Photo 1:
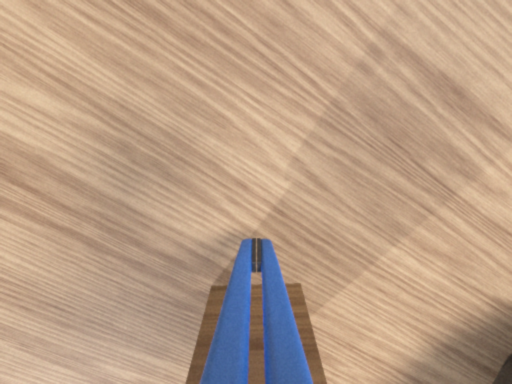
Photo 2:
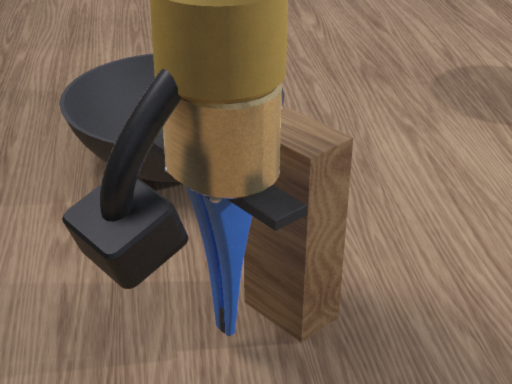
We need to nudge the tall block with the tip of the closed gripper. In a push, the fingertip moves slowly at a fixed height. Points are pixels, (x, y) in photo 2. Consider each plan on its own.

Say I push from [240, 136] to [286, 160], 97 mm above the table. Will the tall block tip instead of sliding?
Yes

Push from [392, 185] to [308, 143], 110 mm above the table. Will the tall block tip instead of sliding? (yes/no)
yes

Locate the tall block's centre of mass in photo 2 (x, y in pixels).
[294, 227]
